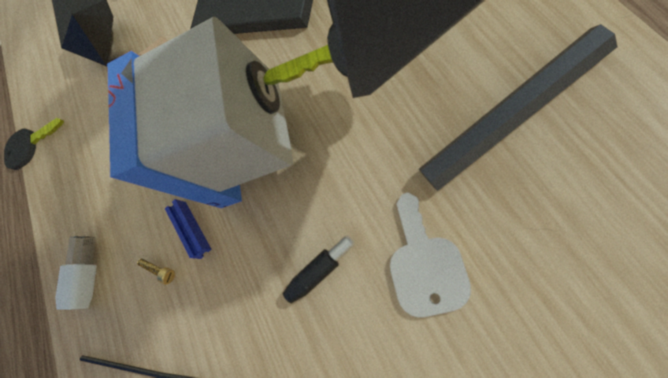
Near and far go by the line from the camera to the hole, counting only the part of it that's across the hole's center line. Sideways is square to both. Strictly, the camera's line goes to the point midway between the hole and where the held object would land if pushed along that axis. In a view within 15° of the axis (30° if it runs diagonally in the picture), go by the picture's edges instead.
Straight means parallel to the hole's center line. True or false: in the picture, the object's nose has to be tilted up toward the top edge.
False
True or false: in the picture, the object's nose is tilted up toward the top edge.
True
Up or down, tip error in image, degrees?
Up 2°
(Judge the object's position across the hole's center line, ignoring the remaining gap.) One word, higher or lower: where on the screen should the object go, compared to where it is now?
lower
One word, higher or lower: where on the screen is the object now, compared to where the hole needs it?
higher
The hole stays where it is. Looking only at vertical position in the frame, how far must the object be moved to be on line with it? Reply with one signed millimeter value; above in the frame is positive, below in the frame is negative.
-1.9 mm
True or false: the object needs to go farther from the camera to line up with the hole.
True
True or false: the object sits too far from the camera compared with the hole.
False
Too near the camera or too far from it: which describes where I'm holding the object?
Too near the camera.
